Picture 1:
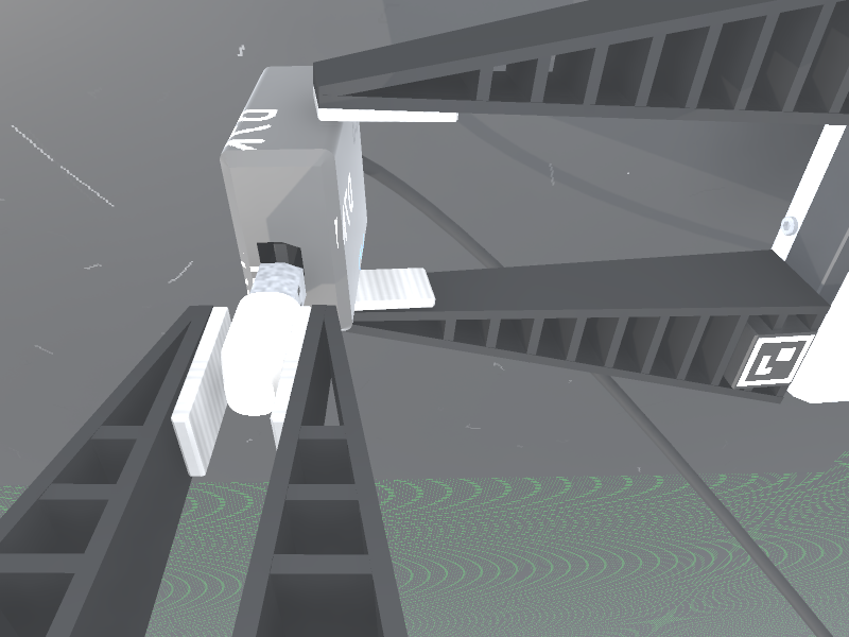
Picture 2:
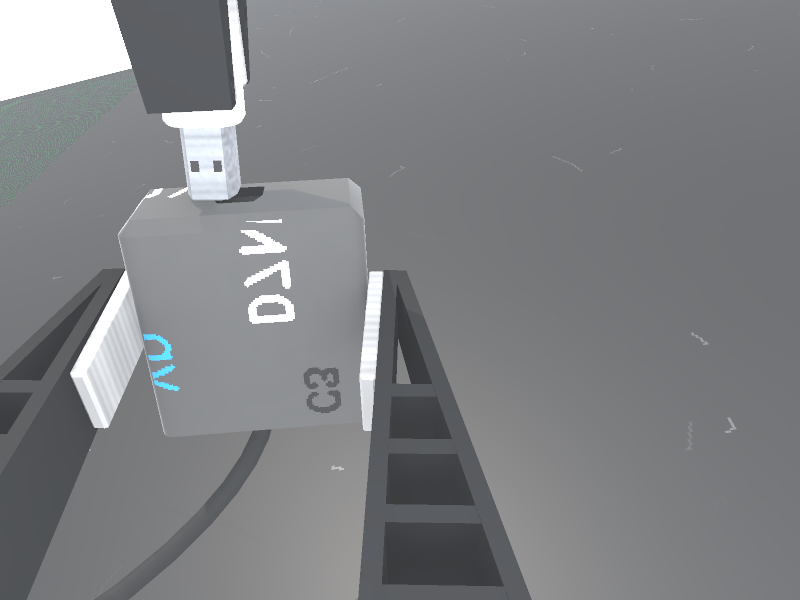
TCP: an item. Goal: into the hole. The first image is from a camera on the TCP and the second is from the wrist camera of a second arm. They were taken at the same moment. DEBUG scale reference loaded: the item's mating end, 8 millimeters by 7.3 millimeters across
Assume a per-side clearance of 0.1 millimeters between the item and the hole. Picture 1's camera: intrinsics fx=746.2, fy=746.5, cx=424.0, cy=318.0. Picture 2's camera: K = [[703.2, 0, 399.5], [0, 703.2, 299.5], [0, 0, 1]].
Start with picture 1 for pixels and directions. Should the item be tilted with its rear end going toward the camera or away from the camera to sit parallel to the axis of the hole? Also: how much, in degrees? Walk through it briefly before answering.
Leading end at (284, 281)
30 mm back along its center line: (250, 393)
If it were straight, that would be at (251, 399)
The difference has a component of 5.8 px toward the camera
At about 4.77 px/mm, that's 5.8 / 4.77 = 1.2 mm
Its rear end leans asin(1.2 / 30) = 2° that way, so its leading end points away from the camera
Final answer: away, 2 deg

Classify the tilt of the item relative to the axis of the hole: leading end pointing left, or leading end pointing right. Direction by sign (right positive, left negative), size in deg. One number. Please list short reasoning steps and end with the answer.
Leading end at (284, 281)
30 mm back along its center line: (250, 393)
If it were straight, that would be at (251, 399)
The difference has a component of 2.7 px left
At about 6.92 px/mm, that's 2.7 / 6.92 = 0.4 mm
Its rear end leans asin(0.4 / 30) = 1° that way, so its leading end points right
Final answer: 1

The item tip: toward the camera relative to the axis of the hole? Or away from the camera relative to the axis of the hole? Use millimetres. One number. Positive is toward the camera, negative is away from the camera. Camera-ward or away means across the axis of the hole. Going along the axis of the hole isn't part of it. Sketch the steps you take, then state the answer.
Picture 1: leading end at (284, 281), hole at (281, 261)
Picture 2: leading end at (213, 193), hole at (237, 194)
Let g be the gap along the axis, d the offset away from picture 1's camera, and s the offset to the right in picture 1
s ≈ 1.4 mm
In picture 1 it looks 3.2 mm out along the axis: 0.59 g + 0.81 d - 0.01 s = 3.2
In picture 2 it looks 0.6 mm out along the axis: 0.95 g + 0.16 d - 0.27 s = 0.6
Solving: g = 0.4 mm, d = 3.7 mm
Final answer: -3.7

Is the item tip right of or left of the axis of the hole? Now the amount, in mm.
right, 1.4 mm
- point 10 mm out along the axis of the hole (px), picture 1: (271, 295)
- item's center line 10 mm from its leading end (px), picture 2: (206, 133)
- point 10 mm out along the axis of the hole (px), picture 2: (229, 134)
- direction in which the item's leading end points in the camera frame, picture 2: [-0.01, 0.89, 0.46]
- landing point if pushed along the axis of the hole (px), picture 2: (214, 196)
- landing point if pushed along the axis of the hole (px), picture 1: (284, 279)
